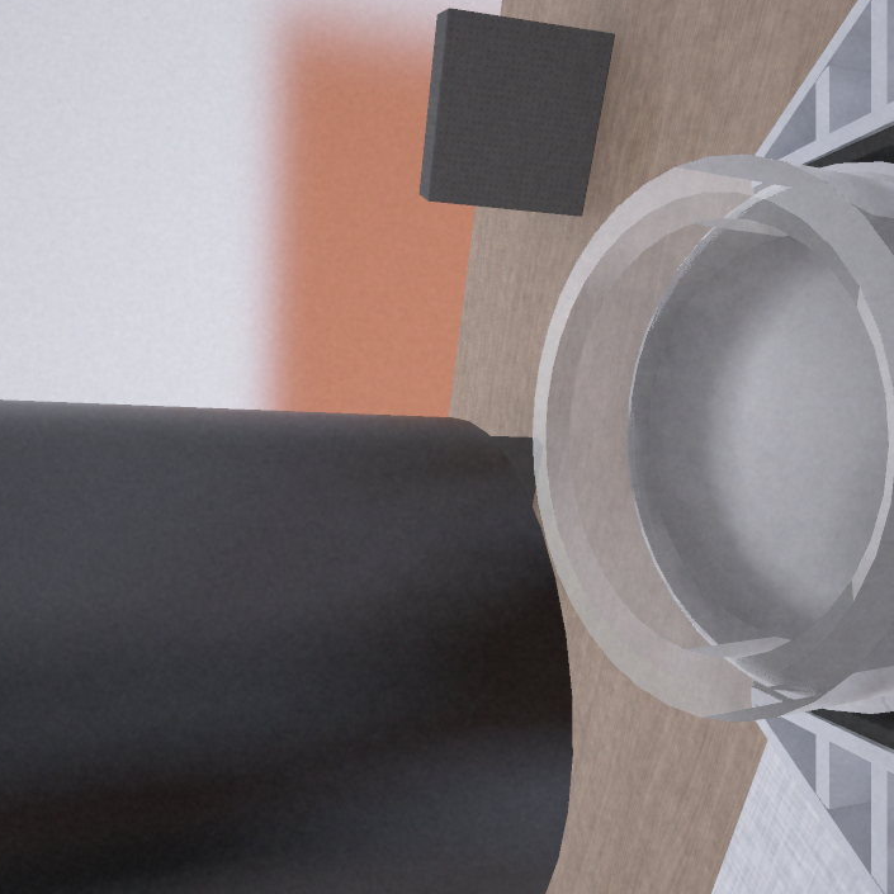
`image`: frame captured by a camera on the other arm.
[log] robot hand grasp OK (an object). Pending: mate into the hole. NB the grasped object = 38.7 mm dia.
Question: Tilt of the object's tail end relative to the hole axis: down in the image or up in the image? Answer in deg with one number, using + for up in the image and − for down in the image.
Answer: 2
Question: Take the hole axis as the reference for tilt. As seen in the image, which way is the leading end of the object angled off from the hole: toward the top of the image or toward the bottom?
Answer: bottom
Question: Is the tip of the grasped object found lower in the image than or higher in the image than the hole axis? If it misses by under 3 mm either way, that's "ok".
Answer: Lower
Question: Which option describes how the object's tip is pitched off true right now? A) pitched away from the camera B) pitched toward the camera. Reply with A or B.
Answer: B
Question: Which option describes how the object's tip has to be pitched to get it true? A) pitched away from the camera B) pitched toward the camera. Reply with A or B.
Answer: A
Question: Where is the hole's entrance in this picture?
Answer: [671, 438]
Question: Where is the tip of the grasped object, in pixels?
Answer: [444, 657]
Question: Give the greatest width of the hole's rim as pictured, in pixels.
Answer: 443 px
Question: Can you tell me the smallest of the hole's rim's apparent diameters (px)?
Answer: 311 px
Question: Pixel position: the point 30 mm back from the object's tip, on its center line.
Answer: [25, 693]
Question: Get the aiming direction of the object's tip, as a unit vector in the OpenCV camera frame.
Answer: [0.93, 0.03, 0.37]
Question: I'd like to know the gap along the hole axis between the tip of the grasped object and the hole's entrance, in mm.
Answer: 23.3 mm
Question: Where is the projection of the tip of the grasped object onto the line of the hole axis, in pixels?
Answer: [442, 438]
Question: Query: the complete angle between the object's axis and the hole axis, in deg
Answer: 2°
